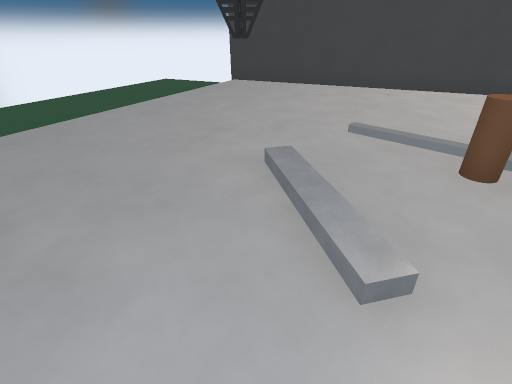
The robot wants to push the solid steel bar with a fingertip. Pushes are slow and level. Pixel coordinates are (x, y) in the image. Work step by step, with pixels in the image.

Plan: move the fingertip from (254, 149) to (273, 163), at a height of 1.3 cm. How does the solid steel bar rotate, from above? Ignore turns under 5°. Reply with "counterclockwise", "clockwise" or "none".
Center of mass: (313, 196)
The line of the push goes through the center of mass.
That leaves almost no lever to turn it.
Answer: none
